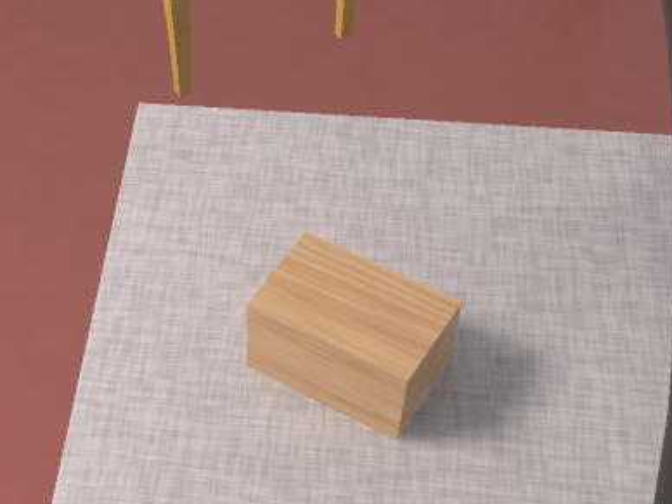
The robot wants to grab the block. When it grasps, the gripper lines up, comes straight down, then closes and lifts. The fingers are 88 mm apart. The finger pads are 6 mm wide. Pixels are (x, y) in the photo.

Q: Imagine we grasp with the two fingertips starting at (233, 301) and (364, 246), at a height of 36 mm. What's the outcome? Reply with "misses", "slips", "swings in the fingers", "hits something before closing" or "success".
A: slips
